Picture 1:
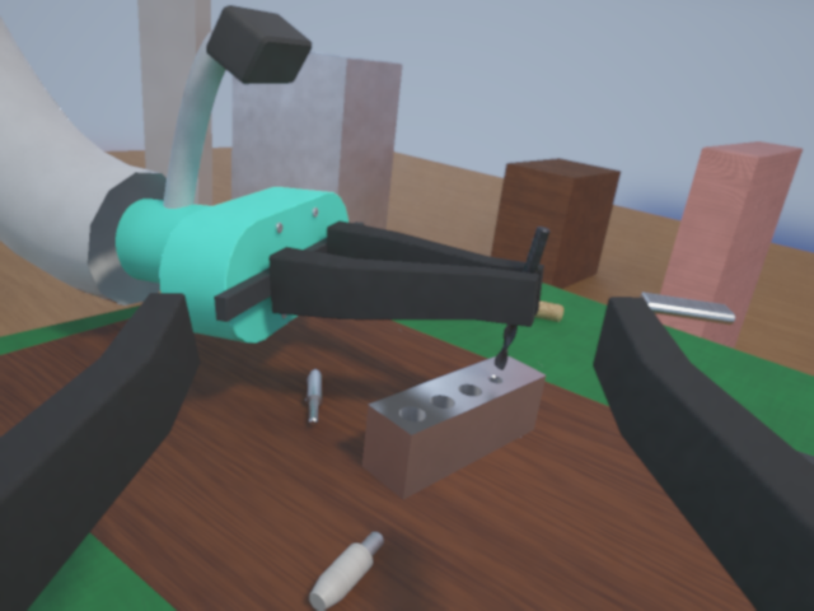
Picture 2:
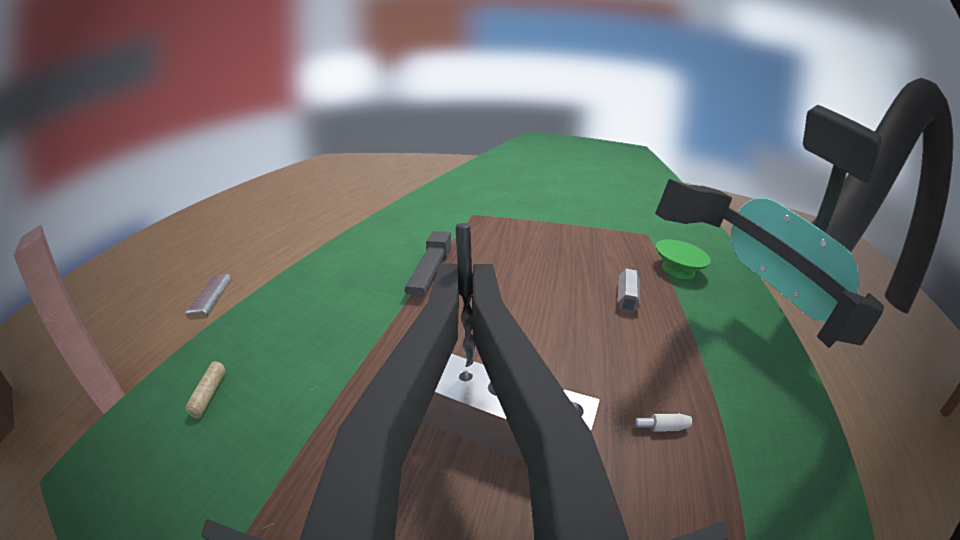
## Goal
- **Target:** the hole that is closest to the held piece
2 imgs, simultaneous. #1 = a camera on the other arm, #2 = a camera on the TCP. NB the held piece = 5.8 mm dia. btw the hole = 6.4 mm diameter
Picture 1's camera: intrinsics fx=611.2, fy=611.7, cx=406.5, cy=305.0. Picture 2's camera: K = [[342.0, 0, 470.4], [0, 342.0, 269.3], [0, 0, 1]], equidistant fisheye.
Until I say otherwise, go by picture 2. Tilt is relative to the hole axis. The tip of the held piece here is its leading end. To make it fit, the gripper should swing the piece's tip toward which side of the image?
Left
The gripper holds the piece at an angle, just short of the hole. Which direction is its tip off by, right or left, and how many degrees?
Right, 2 degrees
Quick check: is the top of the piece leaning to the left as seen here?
Yes.
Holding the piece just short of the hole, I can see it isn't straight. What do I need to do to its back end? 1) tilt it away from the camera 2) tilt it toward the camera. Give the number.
2
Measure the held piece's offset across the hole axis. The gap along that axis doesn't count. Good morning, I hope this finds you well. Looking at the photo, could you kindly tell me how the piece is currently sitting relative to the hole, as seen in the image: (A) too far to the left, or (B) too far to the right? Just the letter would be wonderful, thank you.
B
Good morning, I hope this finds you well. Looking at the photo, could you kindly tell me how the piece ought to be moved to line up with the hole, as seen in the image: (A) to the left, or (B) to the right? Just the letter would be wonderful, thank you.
A
